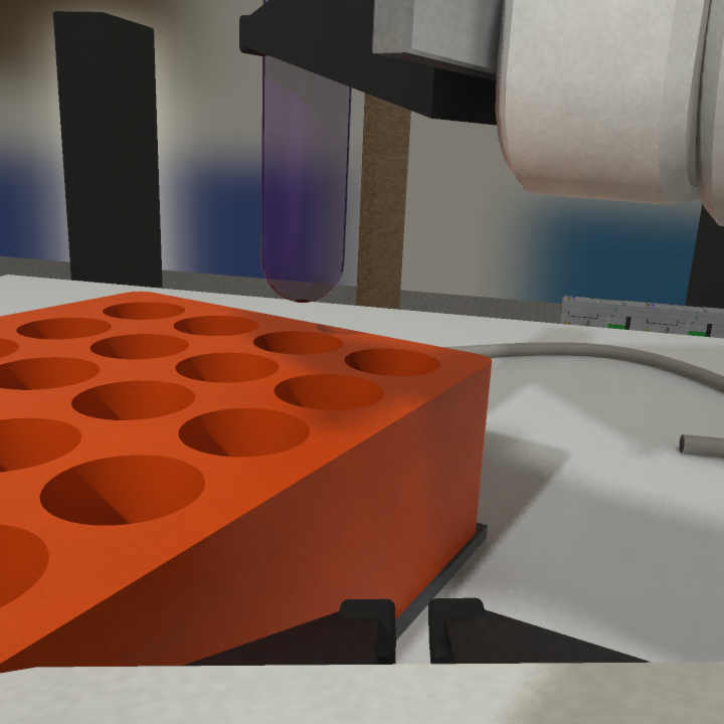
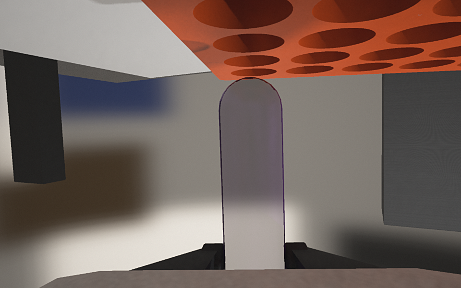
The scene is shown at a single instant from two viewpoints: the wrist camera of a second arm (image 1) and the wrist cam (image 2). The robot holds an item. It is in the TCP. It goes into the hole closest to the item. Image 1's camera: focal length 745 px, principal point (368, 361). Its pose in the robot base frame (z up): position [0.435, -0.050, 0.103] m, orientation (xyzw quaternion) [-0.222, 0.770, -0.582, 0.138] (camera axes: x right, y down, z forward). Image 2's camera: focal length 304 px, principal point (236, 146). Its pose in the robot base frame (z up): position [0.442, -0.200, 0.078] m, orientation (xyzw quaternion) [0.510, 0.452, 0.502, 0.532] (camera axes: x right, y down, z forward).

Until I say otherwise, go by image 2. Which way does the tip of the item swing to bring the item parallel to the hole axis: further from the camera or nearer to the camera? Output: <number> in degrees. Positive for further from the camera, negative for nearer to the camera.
0
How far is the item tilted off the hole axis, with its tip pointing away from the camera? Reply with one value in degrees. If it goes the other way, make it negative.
0
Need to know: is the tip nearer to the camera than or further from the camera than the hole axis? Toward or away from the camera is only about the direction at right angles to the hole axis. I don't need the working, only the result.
nearer
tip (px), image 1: (302, 301)
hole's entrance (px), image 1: (298, 342)
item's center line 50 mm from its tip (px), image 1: (307, 95)
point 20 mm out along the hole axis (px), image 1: (300, 266)
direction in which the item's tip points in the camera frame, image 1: [-0.05, 0.96, 0.29]
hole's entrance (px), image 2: (248, 44)
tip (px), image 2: (249, 77)
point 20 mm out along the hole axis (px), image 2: (250, 105)
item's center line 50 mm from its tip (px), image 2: (253, 226)
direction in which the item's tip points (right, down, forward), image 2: [-0.03, -1.00, -0.07]
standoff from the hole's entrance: 11.1 mm
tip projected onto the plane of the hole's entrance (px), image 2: (248, 43)
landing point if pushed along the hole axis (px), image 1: (301, 342)
